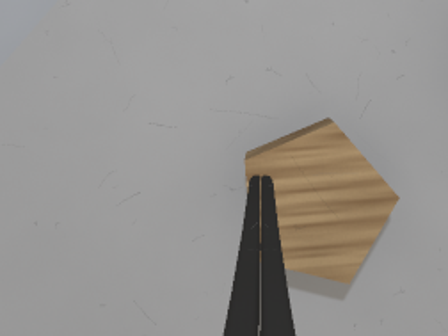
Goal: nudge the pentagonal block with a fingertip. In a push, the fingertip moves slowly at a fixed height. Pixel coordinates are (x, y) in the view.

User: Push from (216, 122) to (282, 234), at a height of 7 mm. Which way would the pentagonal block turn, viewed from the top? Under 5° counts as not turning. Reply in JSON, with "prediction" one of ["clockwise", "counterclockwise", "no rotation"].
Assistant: {"prediction": "counterclockwise"}
